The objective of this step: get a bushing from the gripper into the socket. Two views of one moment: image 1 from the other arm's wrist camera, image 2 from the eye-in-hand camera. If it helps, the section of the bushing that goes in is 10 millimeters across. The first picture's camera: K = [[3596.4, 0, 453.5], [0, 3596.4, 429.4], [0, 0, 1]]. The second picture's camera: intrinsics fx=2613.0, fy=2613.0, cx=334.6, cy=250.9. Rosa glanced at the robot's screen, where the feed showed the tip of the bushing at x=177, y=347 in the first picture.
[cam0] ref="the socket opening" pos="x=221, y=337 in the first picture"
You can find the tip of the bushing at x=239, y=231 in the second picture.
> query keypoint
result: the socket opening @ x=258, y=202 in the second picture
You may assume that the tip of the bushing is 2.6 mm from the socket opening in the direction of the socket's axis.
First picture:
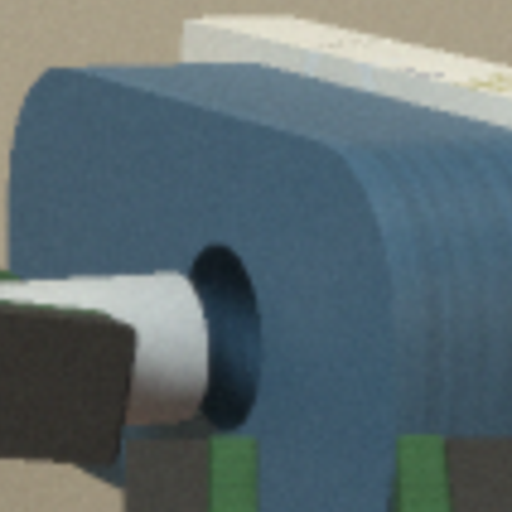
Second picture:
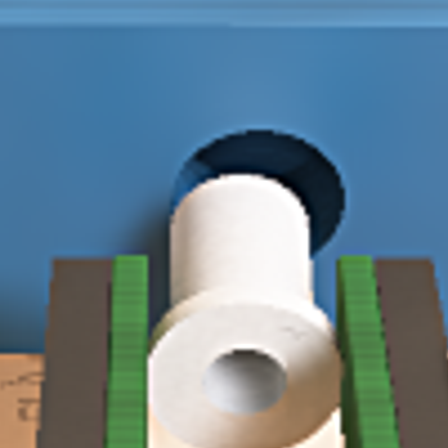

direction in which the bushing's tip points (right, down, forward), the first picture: [0.88, -0.07, 0.48]
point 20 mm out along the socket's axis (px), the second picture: x=266, y=374
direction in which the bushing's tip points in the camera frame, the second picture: [-0.05, -0.59, 0.80]
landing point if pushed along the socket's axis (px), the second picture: x=238, y=210
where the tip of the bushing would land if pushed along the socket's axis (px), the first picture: x=212, y=344
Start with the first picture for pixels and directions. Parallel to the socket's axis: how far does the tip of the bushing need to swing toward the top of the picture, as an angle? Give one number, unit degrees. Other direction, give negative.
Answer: 0.0
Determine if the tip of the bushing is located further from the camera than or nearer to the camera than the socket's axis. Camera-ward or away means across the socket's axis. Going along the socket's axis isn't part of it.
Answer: further
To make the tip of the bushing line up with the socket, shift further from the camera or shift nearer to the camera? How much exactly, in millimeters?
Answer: 2 mm nearer
